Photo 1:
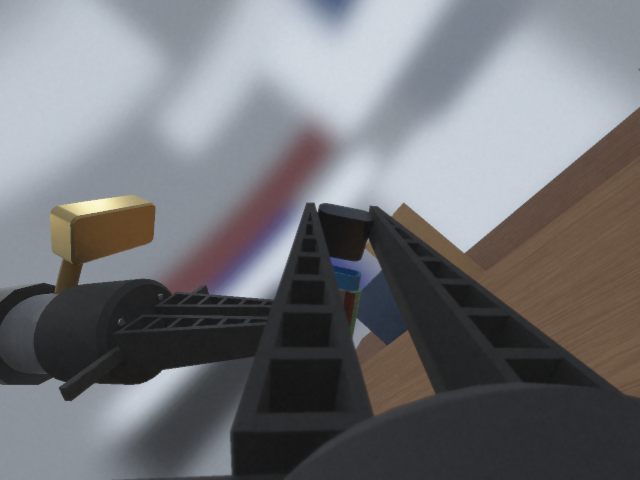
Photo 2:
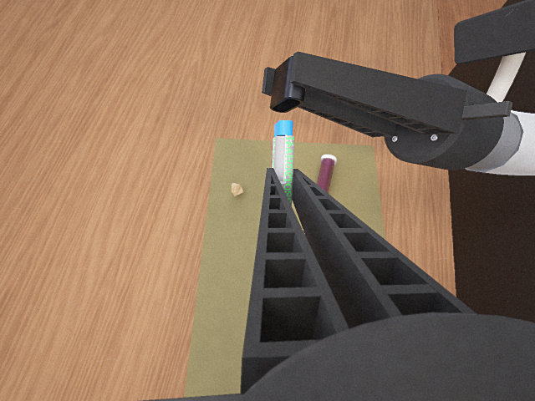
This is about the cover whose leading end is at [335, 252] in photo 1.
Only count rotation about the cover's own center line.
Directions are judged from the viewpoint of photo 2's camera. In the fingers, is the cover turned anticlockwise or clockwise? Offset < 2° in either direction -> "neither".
anticlockwise
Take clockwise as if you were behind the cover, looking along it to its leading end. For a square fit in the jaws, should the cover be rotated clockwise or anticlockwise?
anticlockwise
